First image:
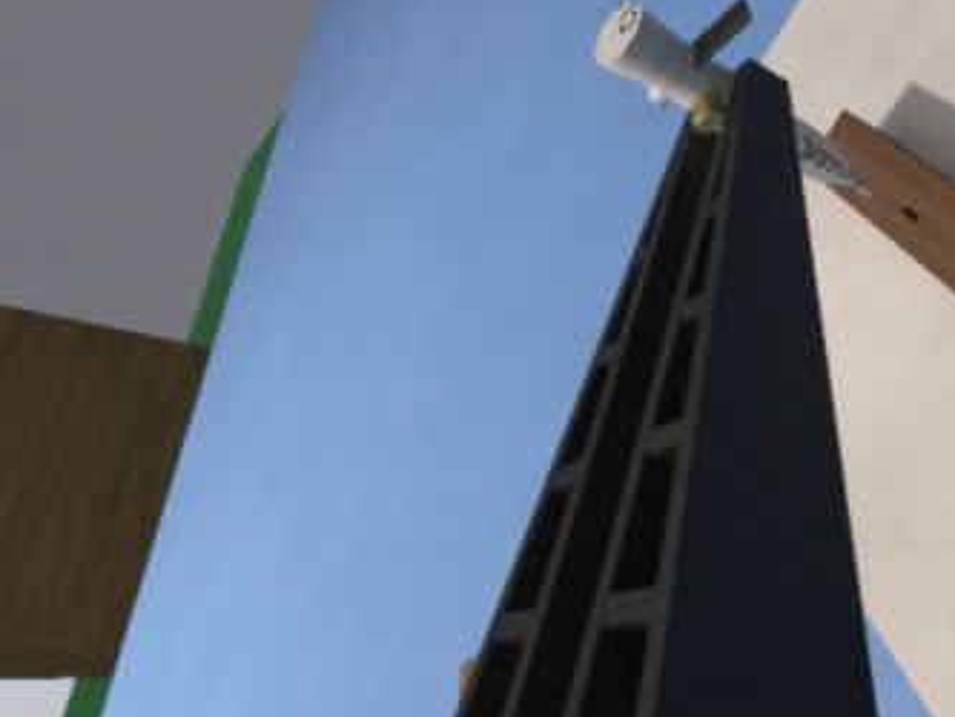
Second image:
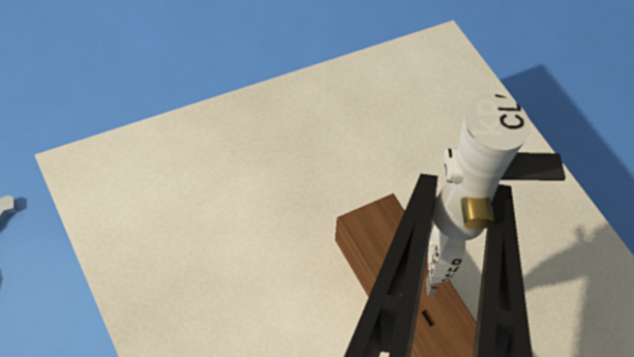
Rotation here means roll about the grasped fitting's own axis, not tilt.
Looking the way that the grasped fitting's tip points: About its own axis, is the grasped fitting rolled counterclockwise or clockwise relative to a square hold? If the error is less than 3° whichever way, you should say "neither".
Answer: counterclockwise

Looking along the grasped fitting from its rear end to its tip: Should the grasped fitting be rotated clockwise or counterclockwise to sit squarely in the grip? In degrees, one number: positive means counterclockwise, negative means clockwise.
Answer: -14

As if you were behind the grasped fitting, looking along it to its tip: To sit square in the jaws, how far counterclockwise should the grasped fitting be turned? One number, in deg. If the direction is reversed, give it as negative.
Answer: -14

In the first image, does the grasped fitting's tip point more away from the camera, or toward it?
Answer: away

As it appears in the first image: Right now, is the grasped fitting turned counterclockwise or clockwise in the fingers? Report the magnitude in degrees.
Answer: 14° counterclockwise
